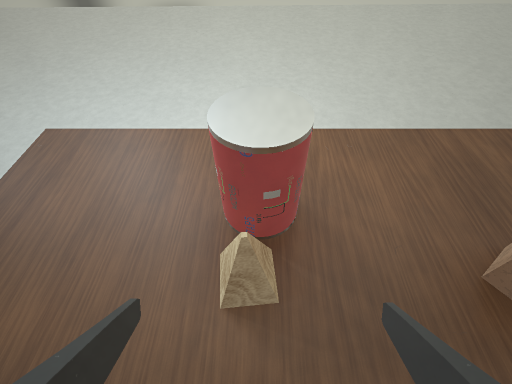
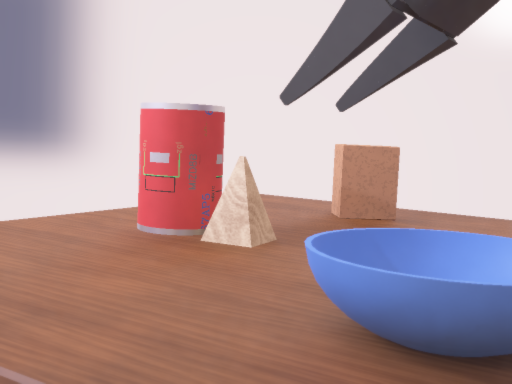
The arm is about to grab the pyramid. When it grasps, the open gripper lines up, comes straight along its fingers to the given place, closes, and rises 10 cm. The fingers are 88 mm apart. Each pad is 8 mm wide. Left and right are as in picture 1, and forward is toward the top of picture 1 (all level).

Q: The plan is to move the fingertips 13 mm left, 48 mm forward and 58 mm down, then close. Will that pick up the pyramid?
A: No.

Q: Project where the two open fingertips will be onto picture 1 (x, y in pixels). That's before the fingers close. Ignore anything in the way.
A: (173, 256) and (306, 258)

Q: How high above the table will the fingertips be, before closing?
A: 53 mm

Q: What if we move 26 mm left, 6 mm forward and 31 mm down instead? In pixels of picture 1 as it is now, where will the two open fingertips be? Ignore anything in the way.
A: (113, 313) and (298, 316)

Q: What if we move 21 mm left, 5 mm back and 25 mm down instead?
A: (108, 337) and (313, 341)

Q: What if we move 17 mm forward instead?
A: (152, 264) and (369, 267)

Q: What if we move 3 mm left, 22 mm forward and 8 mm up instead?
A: (140, 243) and (363, 246)

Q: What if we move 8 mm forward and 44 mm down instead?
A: (175, 316) and (345, 319)

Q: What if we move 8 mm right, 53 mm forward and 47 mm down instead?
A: (203, 241) and (341, 243)

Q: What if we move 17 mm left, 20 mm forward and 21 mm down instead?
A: (133, 275) and (316, 277)
